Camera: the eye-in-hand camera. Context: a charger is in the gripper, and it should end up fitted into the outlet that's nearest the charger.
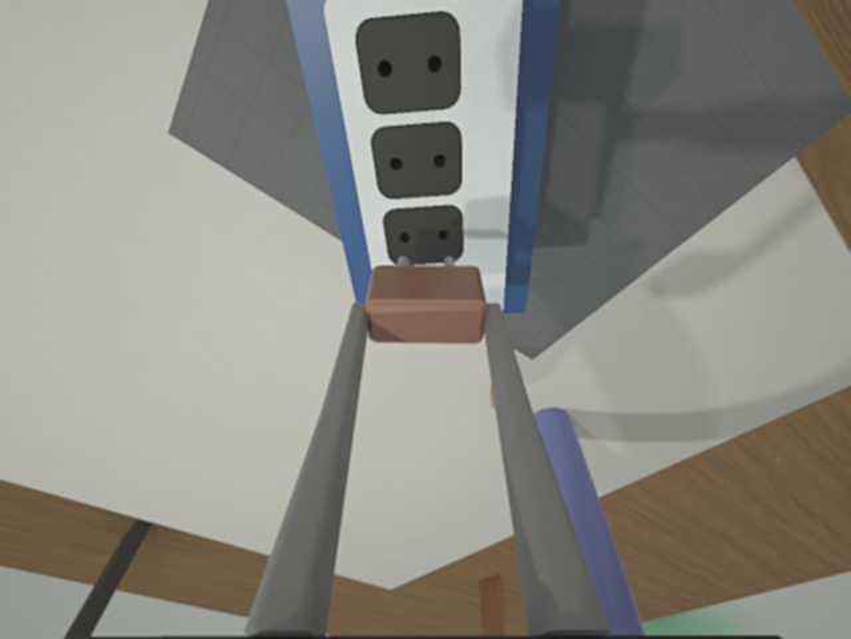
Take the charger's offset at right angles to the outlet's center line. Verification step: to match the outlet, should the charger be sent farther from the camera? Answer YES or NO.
YES
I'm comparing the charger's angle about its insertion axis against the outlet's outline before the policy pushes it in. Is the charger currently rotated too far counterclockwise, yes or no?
No.
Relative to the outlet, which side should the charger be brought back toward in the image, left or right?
Left
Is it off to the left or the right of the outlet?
right
